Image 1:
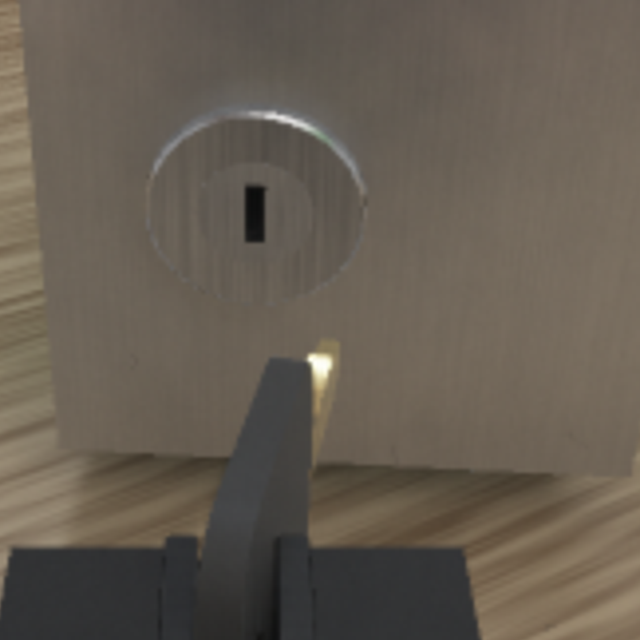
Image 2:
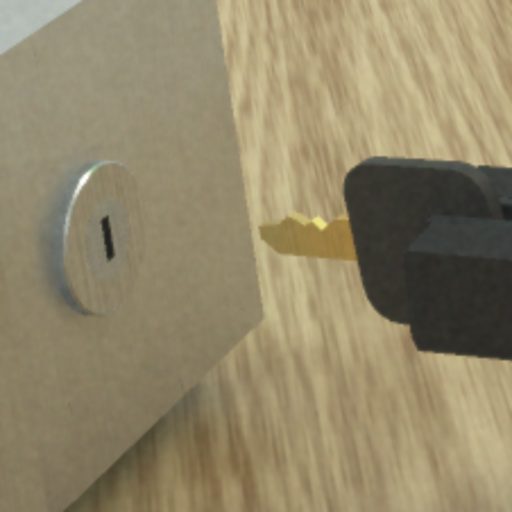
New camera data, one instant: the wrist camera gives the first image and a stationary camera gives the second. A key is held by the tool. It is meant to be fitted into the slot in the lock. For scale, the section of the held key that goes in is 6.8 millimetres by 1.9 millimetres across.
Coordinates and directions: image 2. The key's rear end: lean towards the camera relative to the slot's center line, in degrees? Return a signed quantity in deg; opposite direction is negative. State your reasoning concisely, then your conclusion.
If it were straight, the key would be seen about 62° from end-on
It's seen about 52° from end-on
Its rear end leans 62 - 52 = 10° nearer to the camera, so its tip points further from the camera
=> 10

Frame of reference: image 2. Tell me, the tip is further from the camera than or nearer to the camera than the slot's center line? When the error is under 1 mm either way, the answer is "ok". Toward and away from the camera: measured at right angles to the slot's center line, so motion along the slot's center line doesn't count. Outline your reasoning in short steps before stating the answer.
Image 2: tip at [263, 229], slot at [107, 238]
Image 1: tip at [330, 349], slot at [254, 214]
Let g be the gap along the axis, d the offset away from image 2's camera, and s the offset downward in image 2
s ≈ -3.4 mm
In image 2 it looks 23.6 mm out along the axis: 0.85 g + 0.52 d = 23.6
In image 1 it looks 8.4 mm across the axis (right is positive): 0.93 d - 0.37 s = 8.4
Solving: g = 23.1 mm, d = 7.7 mm
=> Further

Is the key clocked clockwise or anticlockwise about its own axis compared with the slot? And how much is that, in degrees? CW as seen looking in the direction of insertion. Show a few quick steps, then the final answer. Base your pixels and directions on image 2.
Across its tip, its midline runs from [261, 223] to [264, 236]
Matched to the slot, that would run from [261, 223] to [264, 236]
So it's rolled about 0°
=> 0 degrees
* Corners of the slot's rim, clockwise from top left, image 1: [244, 184], [265, 185], [264, 242], [244, 242]
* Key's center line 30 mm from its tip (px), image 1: [263, 567]
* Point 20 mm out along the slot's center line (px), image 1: [242, 322]
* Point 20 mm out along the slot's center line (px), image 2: [219, 248]
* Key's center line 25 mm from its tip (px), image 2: [395, 241]
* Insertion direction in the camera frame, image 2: [-0.88, -0.03, 0.47]
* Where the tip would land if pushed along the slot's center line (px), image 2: [135, 218]
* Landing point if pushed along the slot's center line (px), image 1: [332, 221]
